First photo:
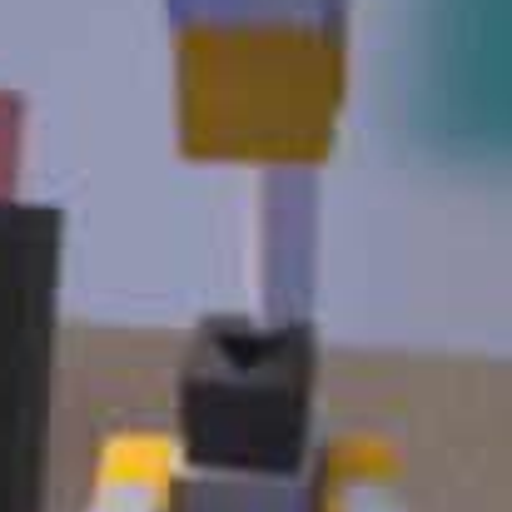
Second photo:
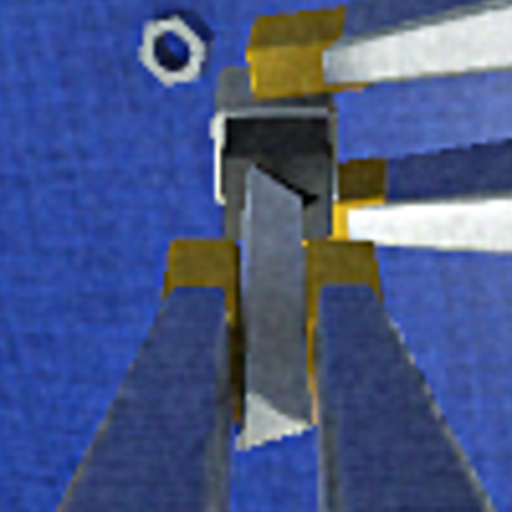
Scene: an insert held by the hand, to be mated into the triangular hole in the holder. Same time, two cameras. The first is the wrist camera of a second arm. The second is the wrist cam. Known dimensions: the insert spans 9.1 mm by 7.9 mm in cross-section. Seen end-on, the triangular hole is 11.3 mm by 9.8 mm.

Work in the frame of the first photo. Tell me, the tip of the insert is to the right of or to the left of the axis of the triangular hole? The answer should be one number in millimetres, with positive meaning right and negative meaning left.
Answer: 3.2
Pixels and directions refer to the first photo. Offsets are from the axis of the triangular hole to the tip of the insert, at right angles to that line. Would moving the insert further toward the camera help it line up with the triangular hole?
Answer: Yes
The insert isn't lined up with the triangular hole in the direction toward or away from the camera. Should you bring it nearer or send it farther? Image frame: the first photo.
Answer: Nearer
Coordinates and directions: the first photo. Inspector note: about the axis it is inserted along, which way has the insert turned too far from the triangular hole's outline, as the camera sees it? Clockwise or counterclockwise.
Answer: clockwise
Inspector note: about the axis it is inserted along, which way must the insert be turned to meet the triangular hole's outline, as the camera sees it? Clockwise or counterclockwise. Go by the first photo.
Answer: counterclockwise
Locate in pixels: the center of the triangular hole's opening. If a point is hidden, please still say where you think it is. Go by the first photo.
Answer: (248, 346)
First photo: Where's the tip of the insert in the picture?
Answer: (274, 317)
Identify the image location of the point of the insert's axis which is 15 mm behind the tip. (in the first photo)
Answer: (273, 205)
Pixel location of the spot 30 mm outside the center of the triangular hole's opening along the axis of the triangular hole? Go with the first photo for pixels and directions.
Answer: (245, 115)
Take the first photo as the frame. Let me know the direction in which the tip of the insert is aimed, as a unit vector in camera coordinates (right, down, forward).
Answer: [0.01, 0.91, 0.41]
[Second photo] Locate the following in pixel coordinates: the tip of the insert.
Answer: (264, 192)
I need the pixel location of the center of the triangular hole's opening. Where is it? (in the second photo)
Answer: (277, 199)
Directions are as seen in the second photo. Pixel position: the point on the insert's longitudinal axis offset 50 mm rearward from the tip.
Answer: (265, 400)
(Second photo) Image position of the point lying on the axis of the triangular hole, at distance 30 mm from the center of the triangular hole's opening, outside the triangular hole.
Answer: (279, 309)
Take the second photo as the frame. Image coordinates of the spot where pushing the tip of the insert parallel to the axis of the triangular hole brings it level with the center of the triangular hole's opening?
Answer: (264, 182)
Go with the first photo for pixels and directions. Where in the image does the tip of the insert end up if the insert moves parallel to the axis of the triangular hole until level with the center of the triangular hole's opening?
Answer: (274, 340)
